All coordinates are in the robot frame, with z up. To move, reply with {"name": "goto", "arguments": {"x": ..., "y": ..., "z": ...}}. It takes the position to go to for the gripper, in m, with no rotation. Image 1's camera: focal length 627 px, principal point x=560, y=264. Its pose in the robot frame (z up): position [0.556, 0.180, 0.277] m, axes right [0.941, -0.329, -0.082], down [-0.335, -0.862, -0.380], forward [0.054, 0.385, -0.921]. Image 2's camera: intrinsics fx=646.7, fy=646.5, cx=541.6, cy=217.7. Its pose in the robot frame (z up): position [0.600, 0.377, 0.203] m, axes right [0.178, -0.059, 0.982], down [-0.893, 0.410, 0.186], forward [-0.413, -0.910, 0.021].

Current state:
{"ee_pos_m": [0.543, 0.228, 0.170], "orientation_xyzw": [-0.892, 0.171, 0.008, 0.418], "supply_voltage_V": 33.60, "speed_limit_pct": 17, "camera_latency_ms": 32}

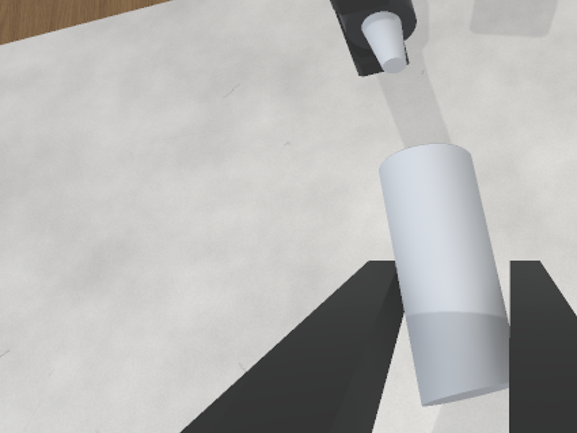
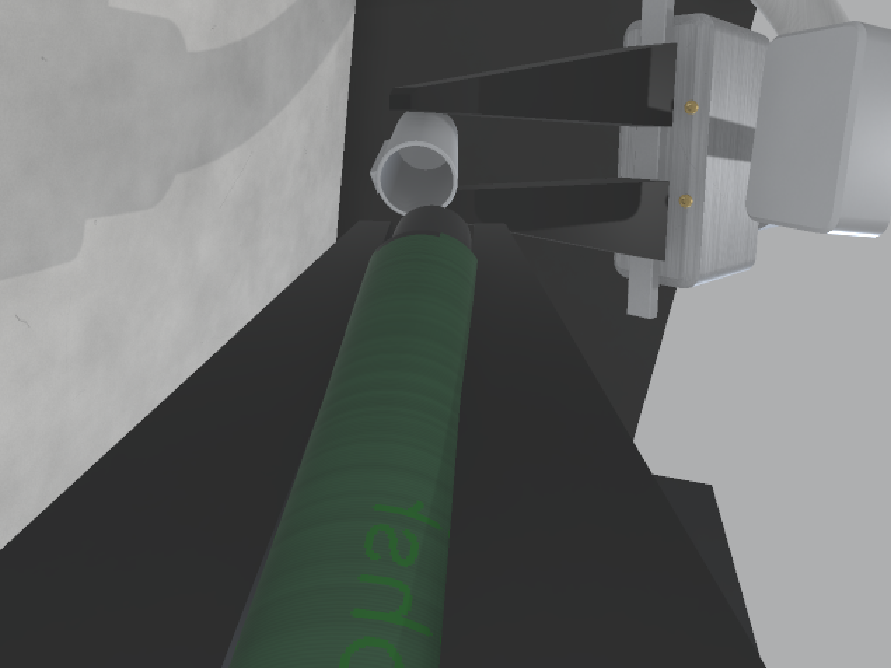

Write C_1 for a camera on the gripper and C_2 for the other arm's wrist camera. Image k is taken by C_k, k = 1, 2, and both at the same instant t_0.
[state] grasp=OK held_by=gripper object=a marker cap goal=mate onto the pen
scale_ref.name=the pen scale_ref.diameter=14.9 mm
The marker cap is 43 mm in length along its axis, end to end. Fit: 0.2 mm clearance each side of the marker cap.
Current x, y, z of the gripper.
[0.543, 0.228, 0.170]
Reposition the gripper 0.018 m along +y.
{"name": "goto", "arguments": {"x": 0.543, "y": 0.246, "z": 0.170}}
